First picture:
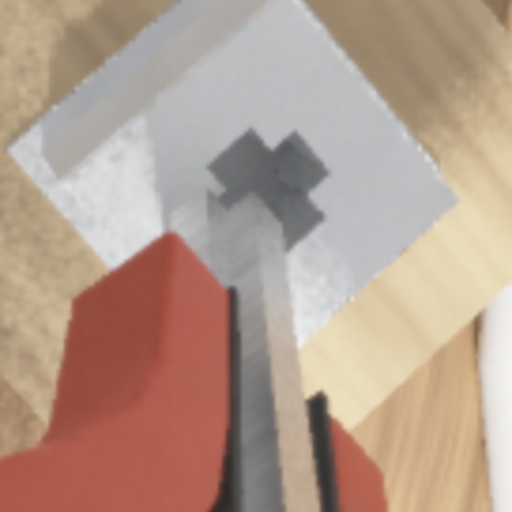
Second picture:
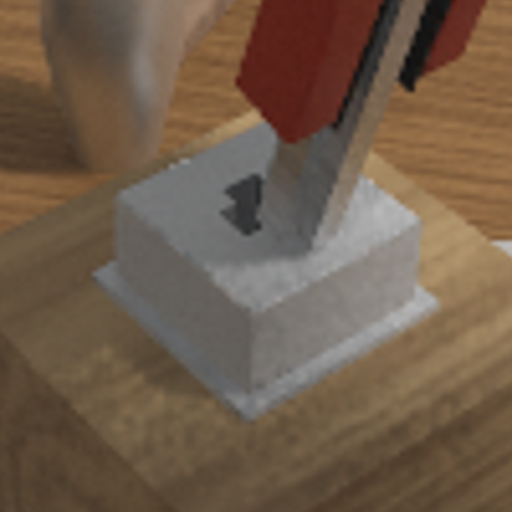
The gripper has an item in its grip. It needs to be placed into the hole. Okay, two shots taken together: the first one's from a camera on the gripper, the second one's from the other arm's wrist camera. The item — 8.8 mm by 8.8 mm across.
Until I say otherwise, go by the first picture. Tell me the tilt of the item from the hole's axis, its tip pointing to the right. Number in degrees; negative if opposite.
+12

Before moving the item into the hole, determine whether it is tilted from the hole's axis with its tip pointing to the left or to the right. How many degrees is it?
12° right

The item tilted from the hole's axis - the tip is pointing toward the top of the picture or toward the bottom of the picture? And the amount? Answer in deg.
10° up

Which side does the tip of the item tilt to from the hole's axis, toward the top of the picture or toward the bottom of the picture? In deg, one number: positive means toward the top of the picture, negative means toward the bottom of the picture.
+10

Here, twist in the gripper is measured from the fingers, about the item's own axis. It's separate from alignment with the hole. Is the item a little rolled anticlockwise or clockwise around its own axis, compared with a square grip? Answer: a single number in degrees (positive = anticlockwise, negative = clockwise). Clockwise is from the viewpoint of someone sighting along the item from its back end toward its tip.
0

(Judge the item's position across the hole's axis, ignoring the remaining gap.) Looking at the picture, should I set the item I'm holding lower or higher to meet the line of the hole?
higher

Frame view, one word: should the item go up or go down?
up
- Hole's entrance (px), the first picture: (267, 192)
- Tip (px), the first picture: (223, 240)
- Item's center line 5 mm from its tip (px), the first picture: (224, 266)
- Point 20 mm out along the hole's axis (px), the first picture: (338, 252)
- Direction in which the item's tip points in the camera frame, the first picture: [-0.03, -0.25, 0.97]
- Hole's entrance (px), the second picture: (267, 205)
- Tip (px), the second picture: (298, 213)
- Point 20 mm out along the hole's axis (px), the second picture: (273, 59)
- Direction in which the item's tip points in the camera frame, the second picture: [-0.18, 0.67, 0.72]
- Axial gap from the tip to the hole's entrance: 0.0026 m
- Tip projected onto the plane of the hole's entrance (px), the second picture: (297, 232)
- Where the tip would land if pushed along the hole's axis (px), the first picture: (215, 232)

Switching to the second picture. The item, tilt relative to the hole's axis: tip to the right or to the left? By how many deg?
10° left

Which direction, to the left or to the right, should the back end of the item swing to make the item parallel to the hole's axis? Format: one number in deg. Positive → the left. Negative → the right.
+10

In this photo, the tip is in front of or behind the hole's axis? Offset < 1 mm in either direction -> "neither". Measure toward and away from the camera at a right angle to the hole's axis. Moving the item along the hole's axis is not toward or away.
In front

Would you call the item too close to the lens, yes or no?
Yes
